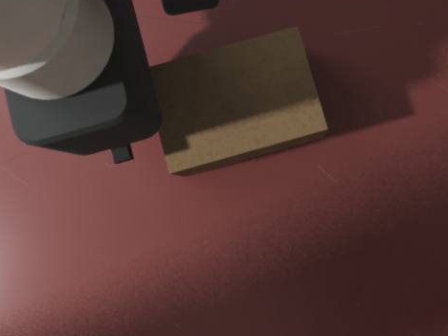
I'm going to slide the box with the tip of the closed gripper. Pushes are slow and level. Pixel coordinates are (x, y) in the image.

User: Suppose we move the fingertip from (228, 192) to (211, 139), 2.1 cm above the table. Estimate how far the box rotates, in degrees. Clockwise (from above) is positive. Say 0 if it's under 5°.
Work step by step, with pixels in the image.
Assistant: In the image, it goes mostly up.
The center of mass is at (238, 105).
The push's line passes left of the center of mass.
Pushing up, left of the center of mass, turns it clockwise.
Answer: 22
